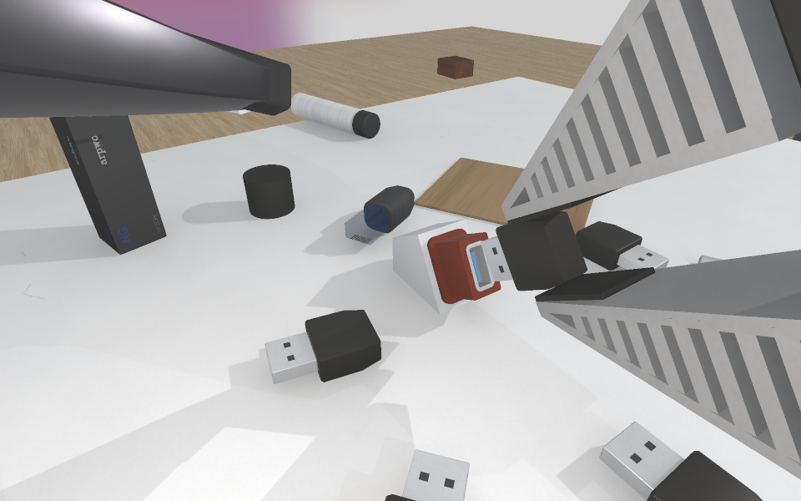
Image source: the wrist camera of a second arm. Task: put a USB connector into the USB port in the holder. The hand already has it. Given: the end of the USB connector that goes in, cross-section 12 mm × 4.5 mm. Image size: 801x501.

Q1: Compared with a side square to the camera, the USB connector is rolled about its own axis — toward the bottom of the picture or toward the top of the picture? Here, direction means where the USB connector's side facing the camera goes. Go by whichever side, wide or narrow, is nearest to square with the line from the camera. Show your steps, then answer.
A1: Across its tip, its midline runs from (485, 239) to (500, 279)
Square to the camera, that would run from (489, 238) to (497, 280)
So it's rolled about 11° toward the bottom of the picture
Answer: Down
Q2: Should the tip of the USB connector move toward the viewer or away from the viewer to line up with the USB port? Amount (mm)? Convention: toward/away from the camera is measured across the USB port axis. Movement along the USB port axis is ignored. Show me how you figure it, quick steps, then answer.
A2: Tip at (493, 259), USB port at (480, 266)
Gap along the axis ≈ 6.8 mm
Pushed straight in, it lands at (478, 259)
Its miss has a component of 1.6 px toward the viewer
Scale that way ≈ 2.72 px/mm
Offset = 1.6 / 2.72 = 0.6 mm
Answer: Away, 0.6 mm
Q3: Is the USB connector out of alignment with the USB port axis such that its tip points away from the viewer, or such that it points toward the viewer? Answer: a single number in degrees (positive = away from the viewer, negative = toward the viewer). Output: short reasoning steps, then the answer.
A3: If it were straight, the USB connector would be seen about 38° from end-on
It's seen about 33° from end-on
Its back end leans 38 - 33 = 5° toward the viewer, so its tip points away from the viewer
Answer: 5
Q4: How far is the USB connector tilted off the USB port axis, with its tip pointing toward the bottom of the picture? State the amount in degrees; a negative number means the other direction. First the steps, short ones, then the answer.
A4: Tip at (493, 259)
20 mm back along its center line: (538, 251)
If it were straight, that would be at (544, 258)
The difference has a component of 7.2 px toward the top of the picture
At about 4.07 px/mm, that's 7.2 / 4.07 = 1.8 mm
Its back end leans asin(1.8 / 20) = 5° that way, so its tip points toward the bottom of the picture
Answer: 5
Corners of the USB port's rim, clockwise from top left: (468, 248), (481, 244), (491, 282), (479, 287)
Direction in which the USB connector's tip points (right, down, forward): [-0.36, 0.12, 0.92]
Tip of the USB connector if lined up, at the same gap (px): (494, 266)
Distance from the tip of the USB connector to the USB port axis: 2.0 mm
